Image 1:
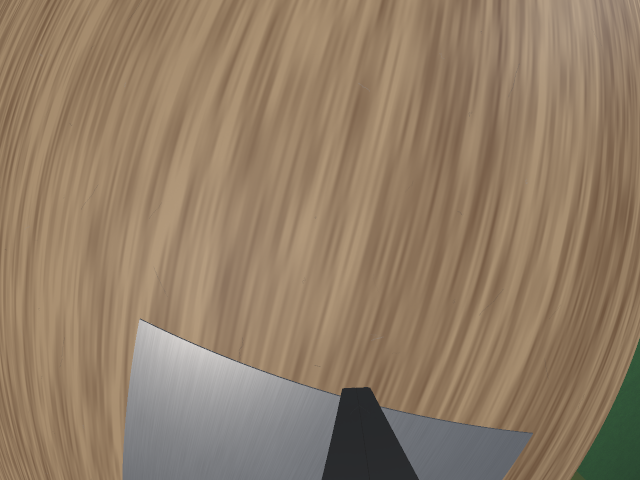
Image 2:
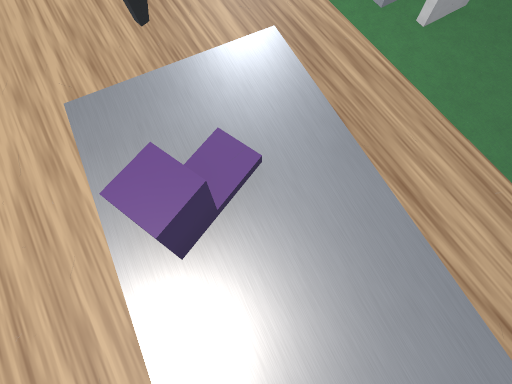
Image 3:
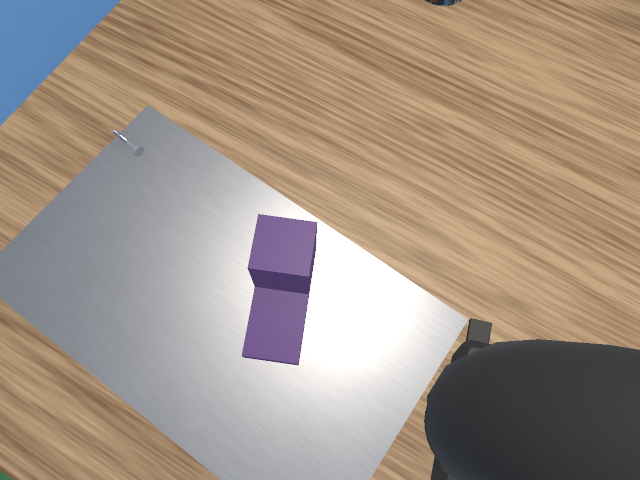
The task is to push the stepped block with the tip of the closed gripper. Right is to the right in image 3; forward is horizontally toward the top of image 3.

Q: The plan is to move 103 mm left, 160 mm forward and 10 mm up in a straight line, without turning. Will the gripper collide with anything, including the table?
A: Yes
